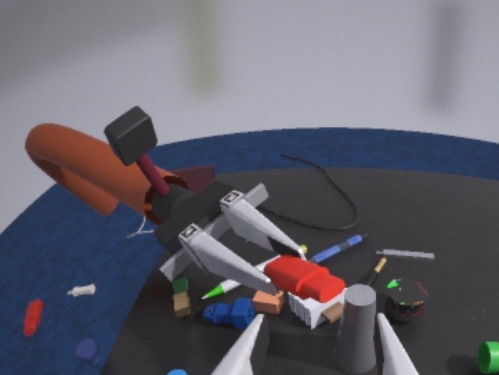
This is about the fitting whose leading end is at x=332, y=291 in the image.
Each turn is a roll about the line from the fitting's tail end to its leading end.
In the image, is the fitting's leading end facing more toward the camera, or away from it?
toward
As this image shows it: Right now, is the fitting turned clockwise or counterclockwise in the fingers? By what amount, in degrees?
clockwise, 15 degrees
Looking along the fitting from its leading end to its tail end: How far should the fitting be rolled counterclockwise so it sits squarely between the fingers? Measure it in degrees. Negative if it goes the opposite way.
15
